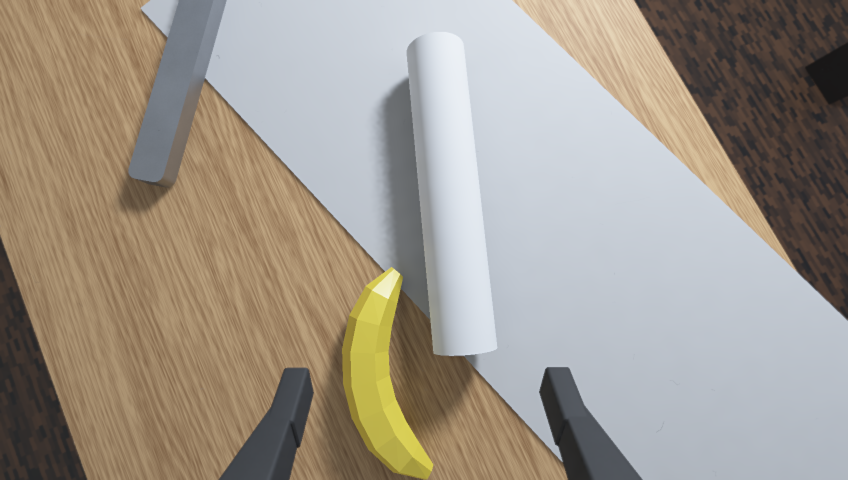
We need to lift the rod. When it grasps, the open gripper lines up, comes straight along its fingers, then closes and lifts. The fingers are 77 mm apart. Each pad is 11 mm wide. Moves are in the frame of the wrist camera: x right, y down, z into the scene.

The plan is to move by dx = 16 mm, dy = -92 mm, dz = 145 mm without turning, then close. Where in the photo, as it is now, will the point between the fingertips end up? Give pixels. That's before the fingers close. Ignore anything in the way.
[449, 175]

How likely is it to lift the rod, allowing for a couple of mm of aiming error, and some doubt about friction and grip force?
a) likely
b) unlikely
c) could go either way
a
